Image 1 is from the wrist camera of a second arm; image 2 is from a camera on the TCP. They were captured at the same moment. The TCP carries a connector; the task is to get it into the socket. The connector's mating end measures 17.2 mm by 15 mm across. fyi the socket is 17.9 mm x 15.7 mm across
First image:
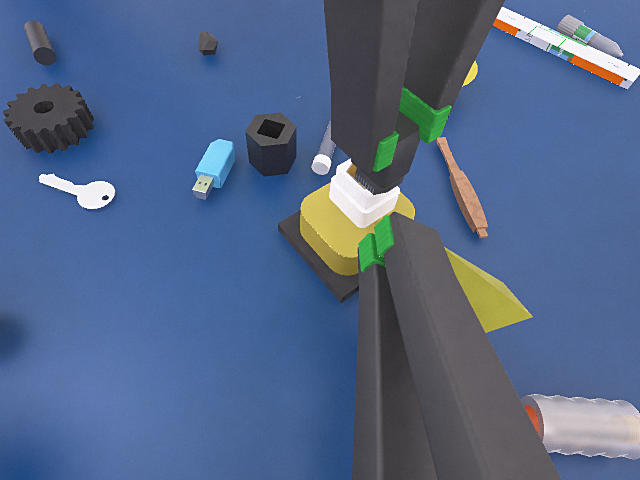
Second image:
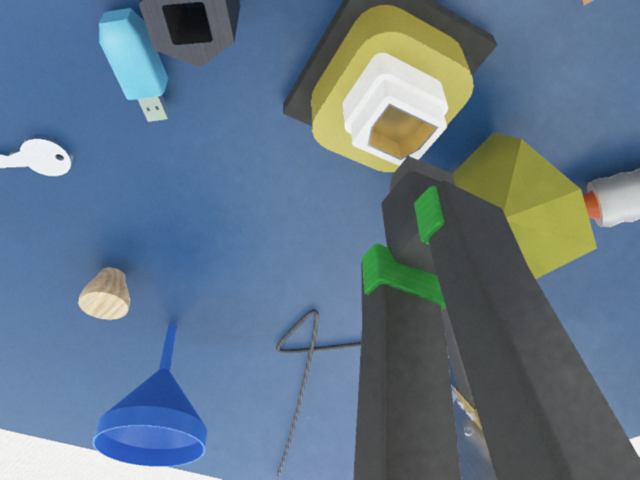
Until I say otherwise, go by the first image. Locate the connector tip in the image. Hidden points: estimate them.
[376, 178]

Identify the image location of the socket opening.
[368, 172]

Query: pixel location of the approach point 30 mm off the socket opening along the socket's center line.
[379, 123]

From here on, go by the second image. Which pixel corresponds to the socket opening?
[398, 134]

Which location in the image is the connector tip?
[416, 180]

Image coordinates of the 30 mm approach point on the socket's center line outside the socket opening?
[411, 199]

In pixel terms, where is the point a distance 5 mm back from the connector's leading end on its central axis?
[419, 190]

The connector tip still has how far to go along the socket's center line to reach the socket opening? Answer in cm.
0.97 cm

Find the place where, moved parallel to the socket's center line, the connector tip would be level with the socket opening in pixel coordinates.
[412, 160]

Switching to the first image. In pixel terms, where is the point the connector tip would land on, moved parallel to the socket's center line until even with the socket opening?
[372, 192]

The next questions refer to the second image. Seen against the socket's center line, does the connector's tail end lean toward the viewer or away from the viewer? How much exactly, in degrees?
0 degrees

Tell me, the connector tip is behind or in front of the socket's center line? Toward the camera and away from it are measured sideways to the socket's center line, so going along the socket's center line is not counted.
Behind

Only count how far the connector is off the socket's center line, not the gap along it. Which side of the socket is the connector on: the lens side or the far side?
the far side

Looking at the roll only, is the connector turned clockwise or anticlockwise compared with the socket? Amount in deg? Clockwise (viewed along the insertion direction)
Anticlockwise, 2 degrees
